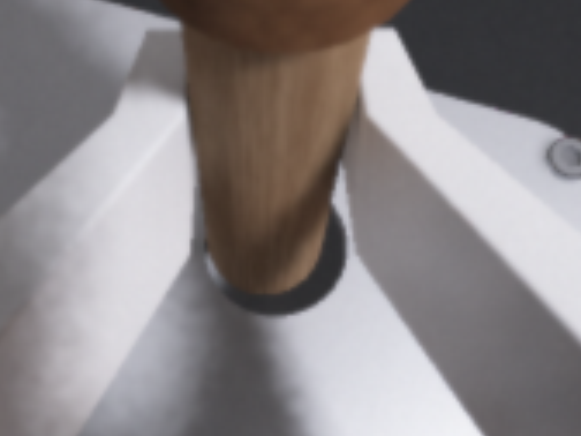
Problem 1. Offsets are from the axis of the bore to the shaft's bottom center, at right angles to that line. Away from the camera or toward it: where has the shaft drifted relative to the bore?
Away from it
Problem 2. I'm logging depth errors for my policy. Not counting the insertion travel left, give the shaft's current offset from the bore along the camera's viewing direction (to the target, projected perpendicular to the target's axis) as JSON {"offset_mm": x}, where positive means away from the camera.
{"offset_mm": 1}
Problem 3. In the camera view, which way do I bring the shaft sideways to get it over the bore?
To the right
